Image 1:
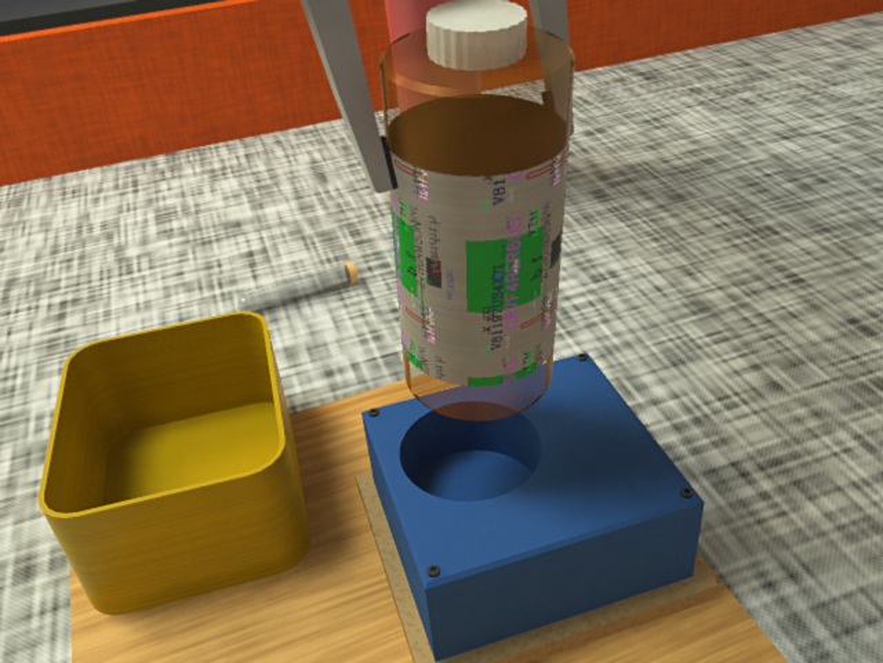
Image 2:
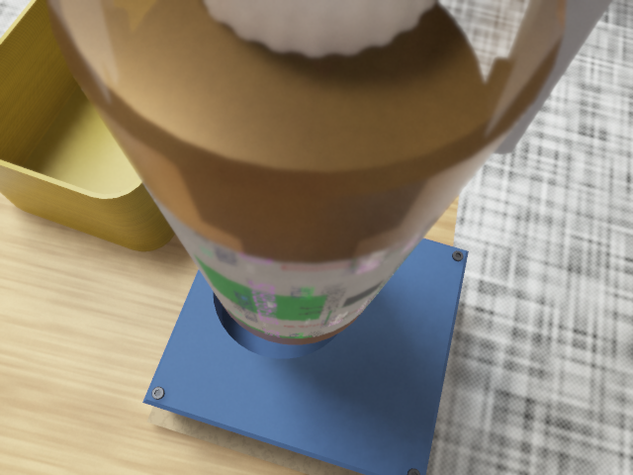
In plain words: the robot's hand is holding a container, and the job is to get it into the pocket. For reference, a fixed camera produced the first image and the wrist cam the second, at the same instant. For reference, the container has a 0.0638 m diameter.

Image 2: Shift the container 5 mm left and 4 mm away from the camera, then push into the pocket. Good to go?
No. Swing the container's upper end 4° away from the camera, pivoting on its bottom. Then make that move, and slide it straight in.
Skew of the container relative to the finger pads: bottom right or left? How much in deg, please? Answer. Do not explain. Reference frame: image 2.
1° left
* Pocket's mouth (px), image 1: (470, 447)
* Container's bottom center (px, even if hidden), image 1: (477, 371)
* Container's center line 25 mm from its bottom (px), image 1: (477, 326)
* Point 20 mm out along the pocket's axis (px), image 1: (467, 415)
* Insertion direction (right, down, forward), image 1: [0.08, 0.81, 0.58]
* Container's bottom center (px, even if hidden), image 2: (295, 261)
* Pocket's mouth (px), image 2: (284, 287)
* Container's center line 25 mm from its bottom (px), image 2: (296, 241)
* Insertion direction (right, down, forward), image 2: [-0.06, 0.38, 0.92]
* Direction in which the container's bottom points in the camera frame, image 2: [-0.07, 0.31, 0.95]
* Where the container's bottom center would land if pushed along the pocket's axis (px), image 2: (294, 295)
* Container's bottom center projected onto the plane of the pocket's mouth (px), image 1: (483, 447)
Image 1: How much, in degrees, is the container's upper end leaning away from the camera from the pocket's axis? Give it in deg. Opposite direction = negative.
-4
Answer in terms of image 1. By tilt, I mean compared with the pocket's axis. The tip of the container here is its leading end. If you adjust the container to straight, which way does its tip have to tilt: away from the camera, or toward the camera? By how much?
Toward the camera, 4 degrees
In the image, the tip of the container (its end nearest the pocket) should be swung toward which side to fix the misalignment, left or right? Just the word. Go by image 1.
right
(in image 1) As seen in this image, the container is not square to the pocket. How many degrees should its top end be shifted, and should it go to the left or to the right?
3 degrees, to the left
